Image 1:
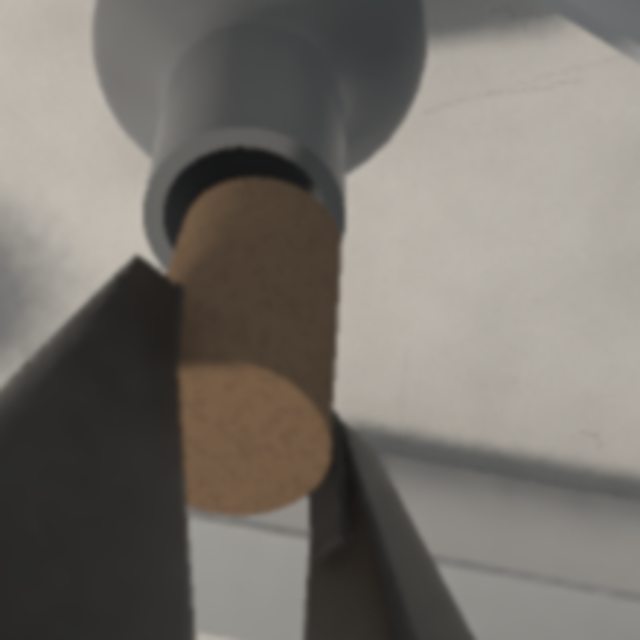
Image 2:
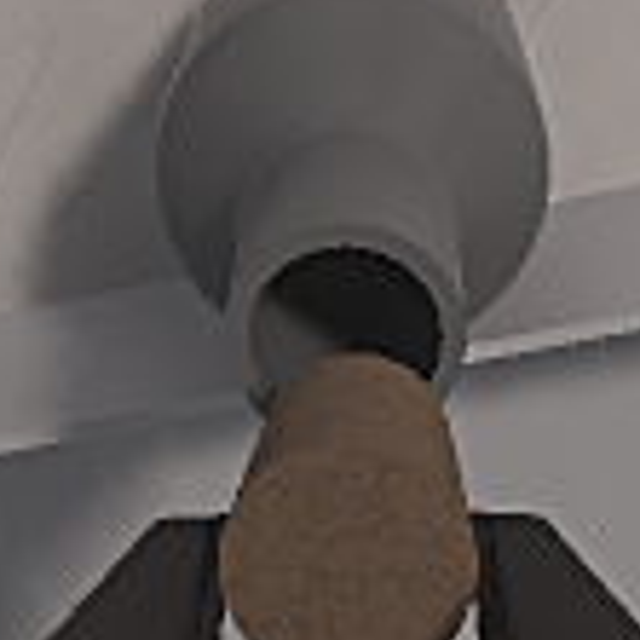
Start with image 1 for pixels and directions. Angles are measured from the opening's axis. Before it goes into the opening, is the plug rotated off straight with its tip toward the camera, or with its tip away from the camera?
It's rotated with its tip toward the camera.

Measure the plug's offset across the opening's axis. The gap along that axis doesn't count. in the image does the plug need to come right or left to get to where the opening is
left

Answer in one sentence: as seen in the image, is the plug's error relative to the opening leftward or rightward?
Its error is rightward.

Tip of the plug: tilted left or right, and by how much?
Right by 5°

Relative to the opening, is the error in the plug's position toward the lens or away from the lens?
Toward the lens

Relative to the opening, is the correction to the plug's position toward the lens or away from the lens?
Away from the lens
